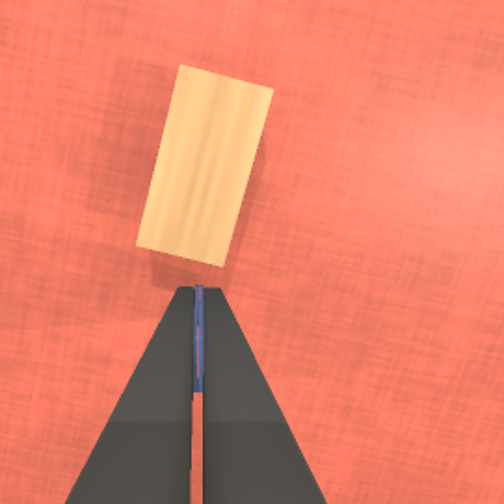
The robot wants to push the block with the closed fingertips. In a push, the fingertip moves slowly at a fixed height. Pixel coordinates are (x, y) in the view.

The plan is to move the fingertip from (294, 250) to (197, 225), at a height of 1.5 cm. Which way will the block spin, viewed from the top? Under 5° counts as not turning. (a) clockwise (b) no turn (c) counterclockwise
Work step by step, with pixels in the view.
In the view, it goes mostly left.
The center of mass is at (202, 163).
The push's line passes below the center of mass.
Pushing left, below the center of mass, turns it clockwise.
Answer: a
